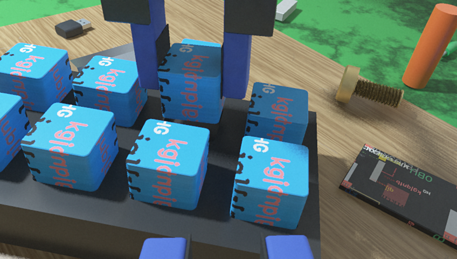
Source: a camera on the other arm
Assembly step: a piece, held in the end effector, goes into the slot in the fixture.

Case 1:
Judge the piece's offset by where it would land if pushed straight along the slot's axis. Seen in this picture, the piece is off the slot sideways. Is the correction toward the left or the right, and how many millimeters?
Toward the left, 2 mm
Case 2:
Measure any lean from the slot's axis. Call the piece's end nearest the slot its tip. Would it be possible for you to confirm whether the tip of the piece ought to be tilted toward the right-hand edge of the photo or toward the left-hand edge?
It ought to be tilted toward the left-hand edge.
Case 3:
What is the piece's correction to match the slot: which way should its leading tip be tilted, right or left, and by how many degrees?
Left, 4 degrees
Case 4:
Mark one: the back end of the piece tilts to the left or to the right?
left
